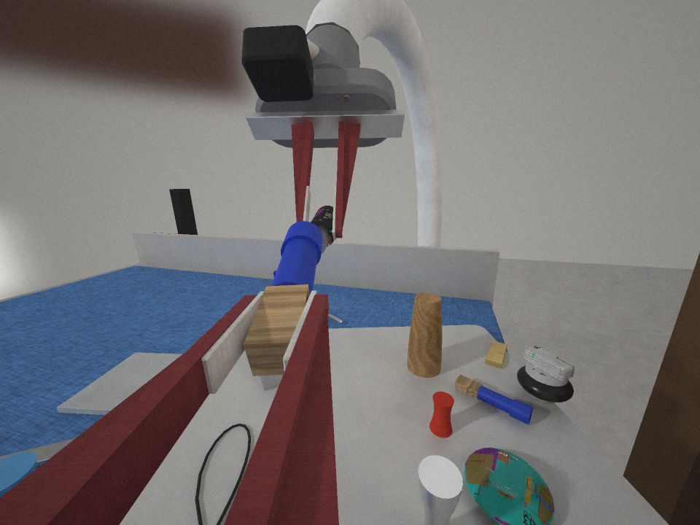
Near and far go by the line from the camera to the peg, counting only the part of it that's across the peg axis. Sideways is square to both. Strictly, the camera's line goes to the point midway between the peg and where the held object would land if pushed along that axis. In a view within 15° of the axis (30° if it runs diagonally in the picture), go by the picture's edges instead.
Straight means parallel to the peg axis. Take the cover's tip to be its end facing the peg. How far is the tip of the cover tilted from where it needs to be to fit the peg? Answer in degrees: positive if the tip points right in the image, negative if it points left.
-7°
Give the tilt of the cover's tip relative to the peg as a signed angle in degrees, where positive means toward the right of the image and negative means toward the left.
-7°
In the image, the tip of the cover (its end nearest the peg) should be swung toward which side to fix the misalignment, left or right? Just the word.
right
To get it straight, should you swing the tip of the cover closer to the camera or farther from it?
farther
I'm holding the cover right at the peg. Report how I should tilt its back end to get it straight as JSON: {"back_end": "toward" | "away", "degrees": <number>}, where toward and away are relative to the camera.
{"back_end": "toward", "degrees": 5}
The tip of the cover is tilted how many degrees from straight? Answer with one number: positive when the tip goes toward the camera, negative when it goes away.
+5°
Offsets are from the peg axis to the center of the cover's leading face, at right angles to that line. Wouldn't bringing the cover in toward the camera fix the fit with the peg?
No
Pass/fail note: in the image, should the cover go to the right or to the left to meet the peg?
To the right
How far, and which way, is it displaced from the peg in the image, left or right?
7.4 mm left
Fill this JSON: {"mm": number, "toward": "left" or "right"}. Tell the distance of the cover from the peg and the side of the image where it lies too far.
{"mm": 7.4, "toward": "left"}
